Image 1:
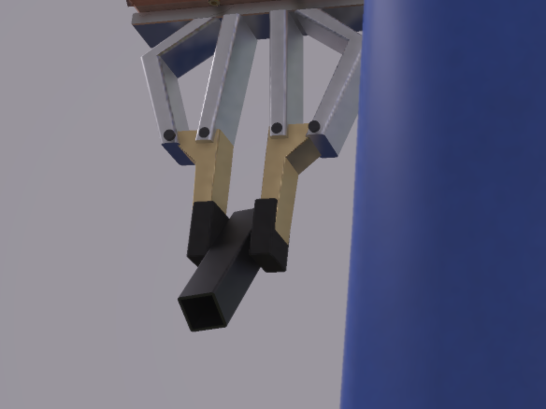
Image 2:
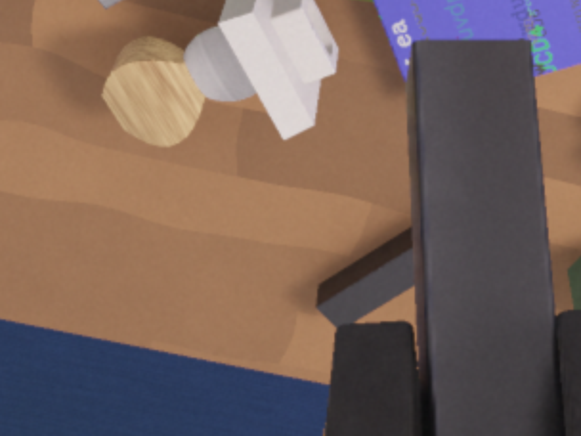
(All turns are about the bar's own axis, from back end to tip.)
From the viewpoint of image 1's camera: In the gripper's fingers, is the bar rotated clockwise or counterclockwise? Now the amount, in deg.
Counterclockwise, 8 degrees
